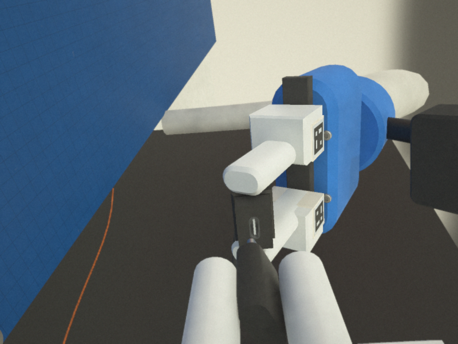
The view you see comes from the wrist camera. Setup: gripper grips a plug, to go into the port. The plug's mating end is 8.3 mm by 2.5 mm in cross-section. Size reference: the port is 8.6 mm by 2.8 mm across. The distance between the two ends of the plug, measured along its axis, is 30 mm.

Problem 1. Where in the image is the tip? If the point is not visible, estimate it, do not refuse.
(255, 248)
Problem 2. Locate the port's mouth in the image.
(254, 228)
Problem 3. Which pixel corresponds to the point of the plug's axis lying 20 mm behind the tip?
(259, 295)
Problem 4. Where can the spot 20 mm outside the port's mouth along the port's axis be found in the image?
(257, 261)
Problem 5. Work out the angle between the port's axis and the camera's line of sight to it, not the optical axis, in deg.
31
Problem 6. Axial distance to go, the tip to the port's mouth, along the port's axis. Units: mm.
22 mm
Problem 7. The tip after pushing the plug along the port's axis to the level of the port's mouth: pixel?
(252, 212)
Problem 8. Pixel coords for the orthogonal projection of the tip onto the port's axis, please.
(257, 266)
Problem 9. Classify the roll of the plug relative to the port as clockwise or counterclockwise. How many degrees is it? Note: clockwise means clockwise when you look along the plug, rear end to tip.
24° counterclockwise
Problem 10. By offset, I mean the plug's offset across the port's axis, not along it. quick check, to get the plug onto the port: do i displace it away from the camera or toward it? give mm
away from the camera, 6 mm
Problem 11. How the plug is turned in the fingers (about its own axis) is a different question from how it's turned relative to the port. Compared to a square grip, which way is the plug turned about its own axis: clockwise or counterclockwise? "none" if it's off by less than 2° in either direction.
Counterclockwise
